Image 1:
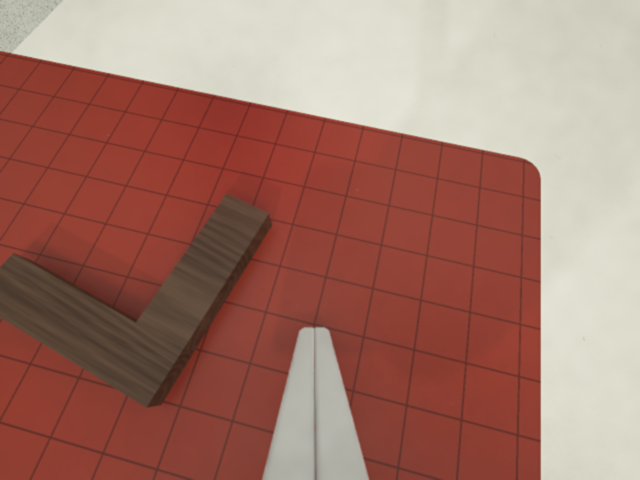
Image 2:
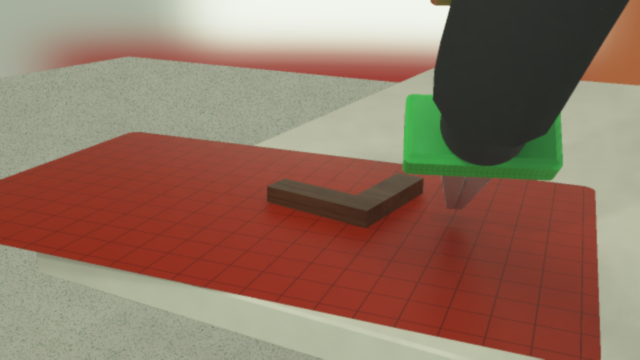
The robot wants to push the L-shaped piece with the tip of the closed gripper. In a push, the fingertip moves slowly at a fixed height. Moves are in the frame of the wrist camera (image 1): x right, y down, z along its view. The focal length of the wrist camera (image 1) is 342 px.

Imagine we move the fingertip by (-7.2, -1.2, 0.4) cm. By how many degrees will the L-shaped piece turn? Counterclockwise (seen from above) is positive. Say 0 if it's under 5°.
0

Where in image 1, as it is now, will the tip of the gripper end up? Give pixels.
(167, 303)

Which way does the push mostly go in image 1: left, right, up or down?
left

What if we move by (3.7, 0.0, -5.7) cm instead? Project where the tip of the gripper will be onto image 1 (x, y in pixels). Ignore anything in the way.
(429, 378)

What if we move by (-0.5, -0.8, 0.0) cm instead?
(303, 314)
